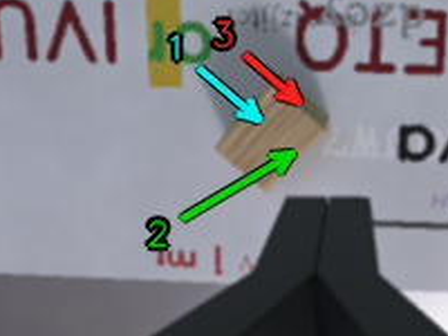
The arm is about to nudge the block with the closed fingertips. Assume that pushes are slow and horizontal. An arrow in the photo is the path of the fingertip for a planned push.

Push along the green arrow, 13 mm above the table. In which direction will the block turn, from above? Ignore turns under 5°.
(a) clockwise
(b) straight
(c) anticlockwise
c

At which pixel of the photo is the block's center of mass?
(273, 131)

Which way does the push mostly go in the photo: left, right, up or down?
right

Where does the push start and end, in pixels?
From (183, 217) to (291, 154)
